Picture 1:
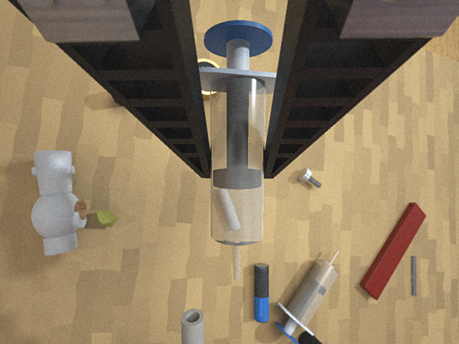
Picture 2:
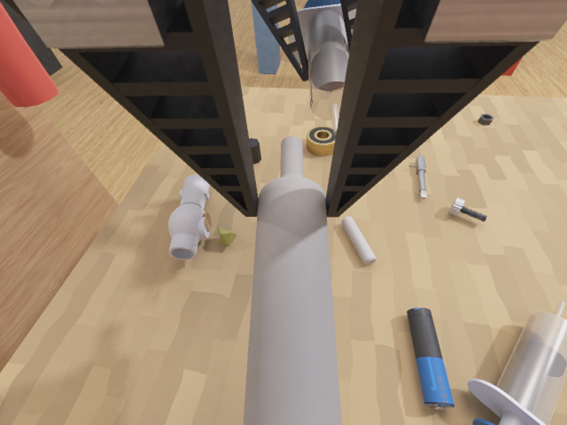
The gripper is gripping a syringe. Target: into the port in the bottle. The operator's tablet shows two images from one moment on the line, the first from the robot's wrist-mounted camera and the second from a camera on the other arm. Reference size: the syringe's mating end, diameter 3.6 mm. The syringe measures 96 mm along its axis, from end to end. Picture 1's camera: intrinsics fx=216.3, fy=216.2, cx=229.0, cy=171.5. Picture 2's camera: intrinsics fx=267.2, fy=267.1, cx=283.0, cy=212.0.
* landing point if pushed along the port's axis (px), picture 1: (236, 299)
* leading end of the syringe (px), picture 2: (336, 133)
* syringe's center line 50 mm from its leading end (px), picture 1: (237, 161)
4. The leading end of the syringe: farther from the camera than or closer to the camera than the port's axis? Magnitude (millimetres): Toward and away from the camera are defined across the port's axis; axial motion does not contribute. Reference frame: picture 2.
farther, 6.3 mm
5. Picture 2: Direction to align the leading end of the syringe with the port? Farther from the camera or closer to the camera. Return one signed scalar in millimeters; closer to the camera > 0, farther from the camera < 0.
+6.3
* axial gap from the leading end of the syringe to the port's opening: 9.7 mm
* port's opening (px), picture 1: (192, 316)
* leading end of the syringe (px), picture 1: (236, 278)
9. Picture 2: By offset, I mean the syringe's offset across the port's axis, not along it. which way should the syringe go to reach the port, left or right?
left
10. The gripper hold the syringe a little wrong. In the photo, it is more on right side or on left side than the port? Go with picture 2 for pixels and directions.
Right side
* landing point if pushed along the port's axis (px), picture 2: (338, 150)
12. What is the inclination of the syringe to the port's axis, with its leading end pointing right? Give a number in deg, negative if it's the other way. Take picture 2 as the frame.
0.0
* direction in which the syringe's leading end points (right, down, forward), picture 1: [0.00, 0.99, 0.11]
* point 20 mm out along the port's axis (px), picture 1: (191, 267)
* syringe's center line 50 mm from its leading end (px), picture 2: (328, 62)
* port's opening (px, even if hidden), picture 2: (291, 144)
